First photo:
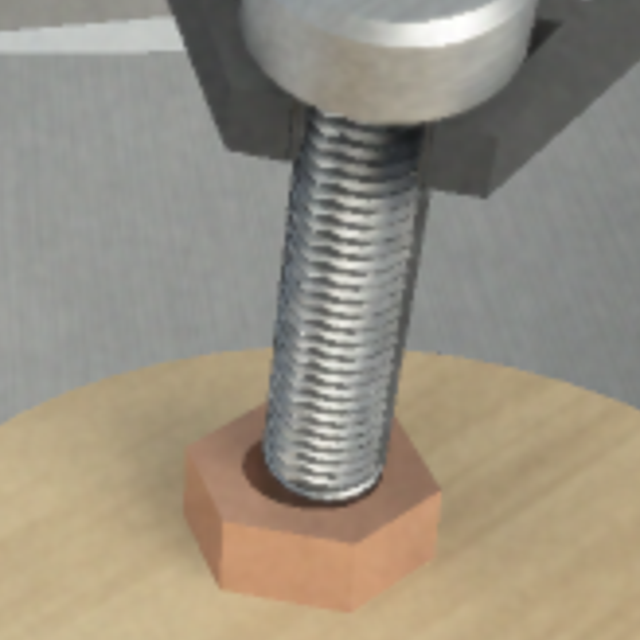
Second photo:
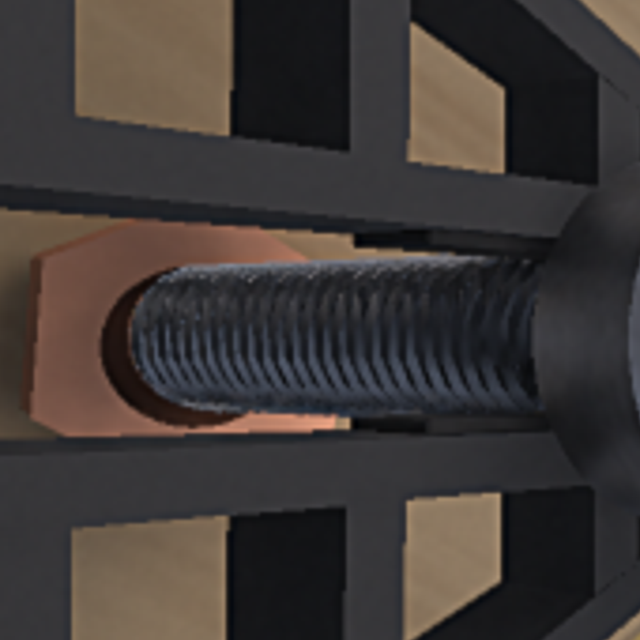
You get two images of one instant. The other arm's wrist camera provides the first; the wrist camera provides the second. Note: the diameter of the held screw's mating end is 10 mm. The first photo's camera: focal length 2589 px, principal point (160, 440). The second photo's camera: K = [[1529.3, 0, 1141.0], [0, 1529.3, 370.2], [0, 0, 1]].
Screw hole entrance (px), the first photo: (312, 468)
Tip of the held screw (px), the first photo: (323, 453)
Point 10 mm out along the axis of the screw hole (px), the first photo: (320, 363)
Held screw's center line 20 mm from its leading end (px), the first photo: (346, 291)
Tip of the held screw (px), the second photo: (202, 337)
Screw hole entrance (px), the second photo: (197, 347)
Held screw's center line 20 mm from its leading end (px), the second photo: (376, 338)
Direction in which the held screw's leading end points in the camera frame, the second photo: [-0.85, -0.01, 0.52]
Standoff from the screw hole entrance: 1.6 mm
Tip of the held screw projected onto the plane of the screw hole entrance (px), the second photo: (198, 335)
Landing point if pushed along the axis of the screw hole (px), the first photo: (322, 469)

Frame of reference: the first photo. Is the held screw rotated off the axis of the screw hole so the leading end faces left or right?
Left

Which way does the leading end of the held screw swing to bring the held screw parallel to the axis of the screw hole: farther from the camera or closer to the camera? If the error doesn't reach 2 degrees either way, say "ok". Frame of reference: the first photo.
Closer
